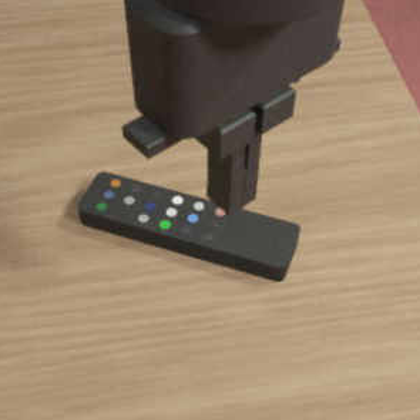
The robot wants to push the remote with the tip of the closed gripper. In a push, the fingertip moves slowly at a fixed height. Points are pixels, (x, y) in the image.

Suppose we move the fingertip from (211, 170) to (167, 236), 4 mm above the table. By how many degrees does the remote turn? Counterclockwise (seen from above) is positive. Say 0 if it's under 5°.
28
